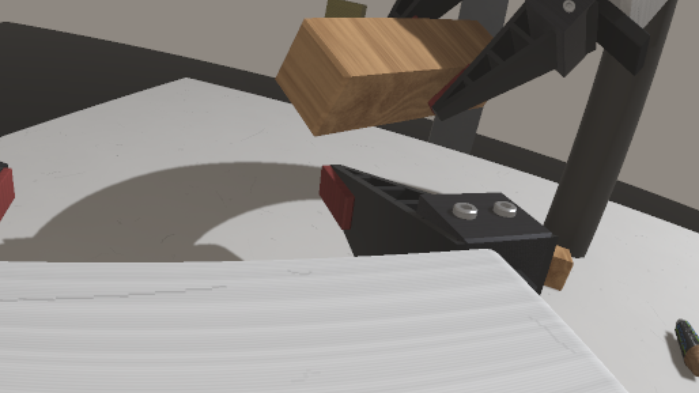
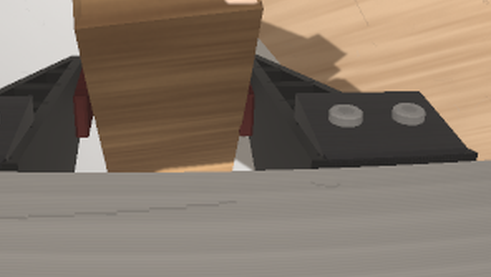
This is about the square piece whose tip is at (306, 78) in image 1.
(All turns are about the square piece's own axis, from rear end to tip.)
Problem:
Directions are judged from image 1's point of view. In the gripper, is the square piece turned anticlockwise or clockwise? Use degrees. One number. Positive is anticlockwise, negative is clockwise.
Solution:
-7
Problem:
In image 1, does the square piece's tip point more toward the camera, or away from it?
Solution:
toward
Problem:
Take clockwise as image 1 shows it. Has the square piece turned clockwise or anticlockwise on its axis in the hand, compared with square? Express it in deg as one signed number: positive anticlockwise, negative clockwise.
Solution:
-7
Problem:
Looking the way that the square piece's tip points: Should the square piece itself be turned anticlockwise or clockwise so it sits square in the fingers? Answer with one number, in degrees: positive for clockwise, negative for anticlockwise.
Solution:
7
